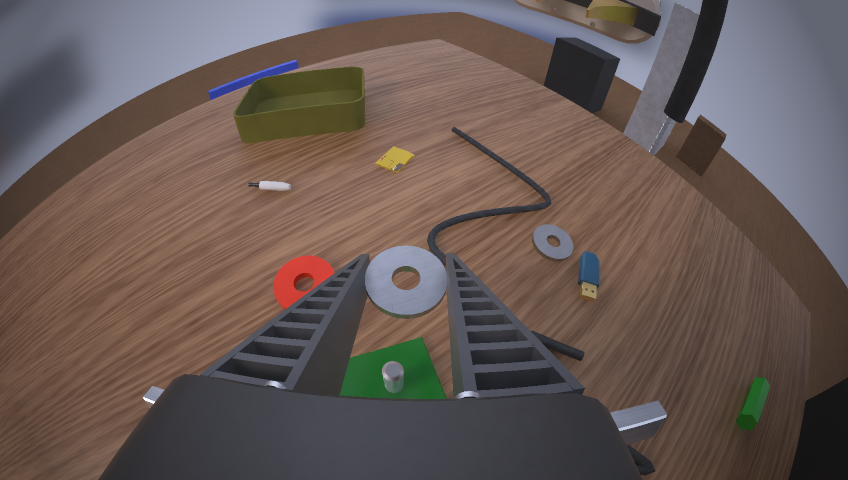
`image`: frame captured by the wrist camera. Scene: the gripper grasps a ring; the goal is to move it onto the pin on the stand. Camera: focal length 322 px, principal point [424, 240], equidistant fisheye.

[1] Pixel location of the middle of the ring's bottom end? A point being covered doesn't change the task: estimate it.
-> [406, 282]
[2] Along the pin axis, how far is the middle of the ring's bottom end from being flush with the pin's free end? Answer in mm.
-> 31.7 mm
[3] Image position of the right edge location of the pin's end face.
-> [400, 370]
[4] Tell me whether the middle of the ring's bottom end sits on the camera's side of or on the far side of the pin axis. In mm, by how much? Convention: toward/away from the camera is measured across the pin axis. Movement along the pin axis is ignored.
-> 29.6 mm to the far side
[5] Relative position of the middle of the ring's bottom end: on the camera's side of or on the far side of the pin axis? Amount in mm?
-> 29.6 mm to the far side
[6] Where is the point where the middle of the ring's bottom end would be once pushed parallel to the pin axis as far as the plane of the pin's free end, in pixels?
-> [405, 314]
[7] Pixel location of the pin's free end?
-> [392, 370]
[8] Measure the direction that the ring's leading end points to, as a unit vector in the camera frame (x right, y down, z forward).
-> [-0.05, 0.65, 0.76]
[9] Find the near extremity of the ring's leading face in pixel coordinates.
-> [406, 319]
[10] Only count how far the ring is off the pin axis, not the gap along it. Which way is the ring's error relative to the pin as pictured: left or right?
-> Right
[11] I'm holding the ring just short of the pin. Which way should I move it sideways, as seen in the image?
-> Left.
